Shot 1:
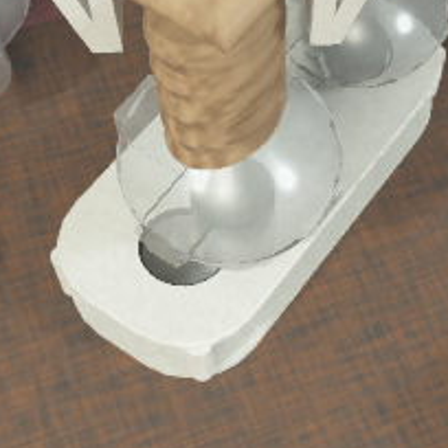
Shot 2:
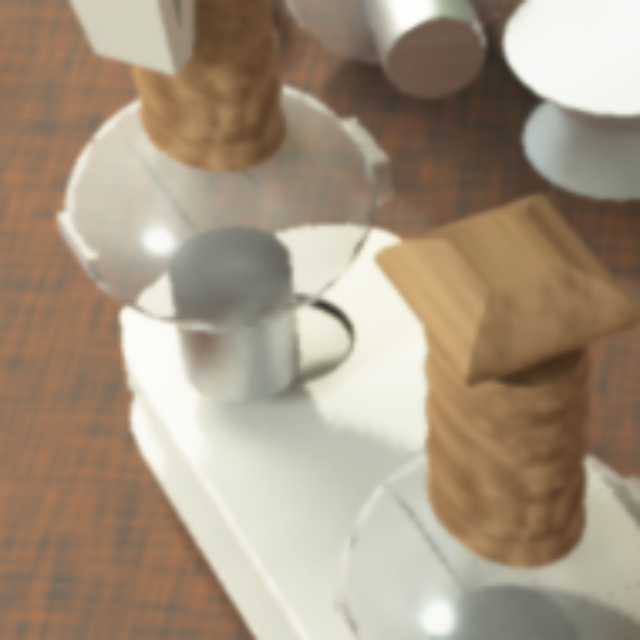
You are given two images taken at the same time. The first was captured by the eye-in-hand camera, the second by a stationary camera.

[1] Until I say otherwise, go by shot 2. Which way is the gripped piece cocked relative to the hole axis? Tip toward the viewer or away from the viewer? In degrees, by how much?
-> toward, 2.3°

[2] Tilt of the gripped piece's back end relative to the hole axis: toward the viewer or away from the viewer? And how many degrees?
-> away, 2.3°

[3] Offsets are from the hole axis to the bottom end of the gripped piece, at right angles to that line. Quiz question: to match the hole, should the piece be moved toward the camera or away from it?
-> Away from it

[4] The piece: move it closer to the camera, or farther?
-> Farther

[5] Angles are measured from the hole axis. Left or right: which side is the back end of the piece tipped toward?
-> Left

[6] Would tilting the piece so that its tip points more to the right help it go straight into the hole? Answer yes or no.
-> no

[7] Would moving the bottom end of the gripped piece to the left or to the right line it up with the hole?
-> right

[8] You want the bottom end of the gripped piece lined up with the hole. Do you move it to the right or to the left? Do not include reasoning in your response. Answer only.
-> right
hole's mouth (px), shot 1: (183,245)
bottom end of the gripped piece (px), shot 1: (236,237)
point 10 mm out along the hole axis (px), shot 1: (180,219)
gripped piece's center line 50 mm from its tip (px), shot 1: (222,76)
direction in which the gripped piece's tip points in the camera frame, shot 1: [-0.01, 0.36, 0.93]
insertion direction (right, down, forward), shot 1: [-0.03, 0.40, 0.92]
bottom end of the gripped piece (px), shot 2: (241,365)
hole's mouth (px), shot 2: (286,338)
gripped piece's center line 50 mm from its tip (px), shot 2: (205,59)
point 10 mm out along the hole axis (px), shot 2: (283,284)
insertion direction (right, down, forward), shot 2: [-0.04, 0.77, 0.64]
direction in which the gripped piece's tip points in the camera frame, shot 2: [-0.01, 0.79, 0.62]
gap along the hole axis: 3.9 mm
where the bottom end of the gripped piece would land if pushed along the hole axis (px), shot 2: (243,387)
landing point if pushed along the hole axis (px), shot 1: (237,247)

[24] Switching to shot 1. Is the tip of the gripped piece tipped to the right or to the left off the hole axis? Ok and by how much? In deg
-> right, 1.3°

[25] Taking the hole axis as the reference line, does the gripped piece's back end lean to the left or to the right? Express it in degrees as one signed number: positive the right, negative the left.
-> -1.3
